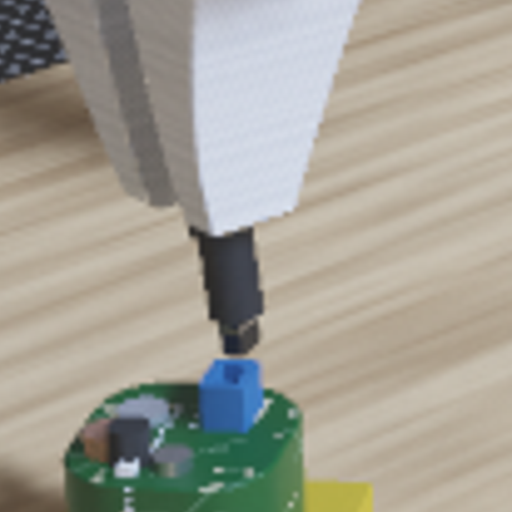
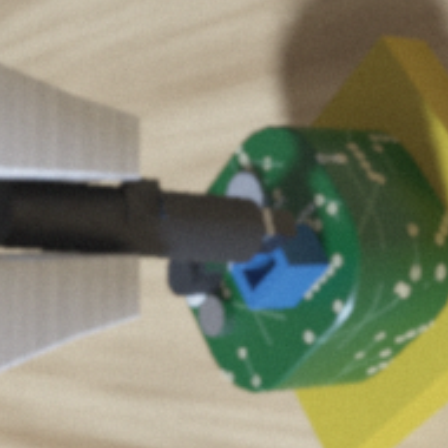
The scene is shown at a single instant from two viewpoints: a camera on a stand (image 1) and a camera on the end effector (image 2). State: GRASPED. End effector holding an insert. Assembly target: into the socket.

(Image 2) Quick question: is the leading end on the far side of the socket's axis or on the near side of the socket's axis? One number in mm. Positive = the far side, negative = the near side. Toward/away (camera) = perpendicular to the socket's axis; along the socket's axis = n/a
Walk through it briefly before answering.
Image 2: leading end at (283, 233), socket at (258, 266)
Image 1: leading end at (242, 349), socket at (230, 373)
Let g be the gap along the axis, d the offset away from image 2's camera, and s the offset downward in image 2
s ≈ -3.7 mm
In image 2 it looks -2.8 mm out along the axis: 0.77 g + 0.64 d + 0.01 s = -2.8
In image 1 it looks 3.0 mm out along the axis: 0.91 g - 0.25 d - 0.33 s = 3.0
Solving: g = 0.6 mm, d = -5.0 mm
Answer: -5.0
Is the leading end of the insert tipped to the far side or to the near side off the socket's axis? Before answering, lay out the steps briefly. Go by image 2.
If it were straight, the insert would be seen about 49° from end-on
It's seen about 53° from end-on
Its back end leans 53 - 49 = 4° to the far side, so its leading end points to the near side
Answer: Near side
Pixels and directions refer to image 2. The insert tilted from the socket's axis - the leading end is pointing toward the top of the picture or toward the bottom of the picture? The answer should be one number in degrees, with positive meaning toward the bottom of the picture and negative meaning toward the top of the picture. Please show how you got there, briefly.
Leading end at (283, 233)
30 mm back along its center line: (37, 214)
If it were straight, that would be at (45, 235)
The difference has a component of 21.4 px toward the top of the picture
At about 10.21 px/mm, that's 21.4 / 10.21 = 2.1 mm
Its back end leans asin(2.1 / 30) = 4° that way, so its leading end points toward the bottom of the picture
Answer: 4
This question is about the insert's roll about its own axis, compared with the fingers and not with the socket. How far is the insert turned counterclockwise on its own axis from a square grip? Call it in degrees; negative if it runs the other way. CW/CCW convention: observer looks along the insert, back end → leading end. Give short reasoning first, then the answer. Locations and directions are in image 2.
Across its leading end, its midline runs from (280, 222) to (285, 244)
Square in the fingers, that would run from (283, 221) to (282, 245)
So it's rolled about 25° counterclockwise
Answer: 25
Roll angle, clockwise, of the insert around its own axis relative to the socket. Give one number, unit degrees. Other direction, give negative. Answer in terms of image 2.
14
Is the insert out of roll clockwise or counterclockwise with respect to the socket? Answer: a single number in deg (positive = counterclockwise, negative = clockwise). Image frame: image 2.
-14
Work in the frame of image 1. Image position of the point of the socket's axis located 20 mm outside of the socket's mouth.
(222, 229)
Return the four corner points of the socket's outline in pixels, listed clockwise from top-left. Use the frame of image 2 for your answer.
(264, 240), (276, 263), (251, 292), (240, 269)
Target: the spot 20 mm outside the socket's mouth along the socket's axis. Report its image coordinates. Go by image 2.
(110, 270)
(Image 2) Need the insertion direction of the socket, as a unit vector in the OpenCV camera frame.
[0.87, 0.00, 0.49]
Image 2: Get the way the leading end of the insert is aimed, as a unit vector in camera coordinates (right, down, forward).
[0.90, 0.07, 0.43]
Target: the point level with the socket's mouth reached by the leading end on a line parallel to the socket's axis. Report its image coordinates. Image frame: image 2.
(286, 233)
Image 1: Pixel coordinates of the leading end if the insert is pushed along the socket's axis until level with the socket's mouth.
(242, 353)
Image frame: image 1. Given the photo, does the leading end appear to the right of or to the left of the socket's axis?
Right
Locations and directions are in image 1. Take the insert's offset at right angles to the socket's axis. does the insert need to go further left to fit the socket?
yes
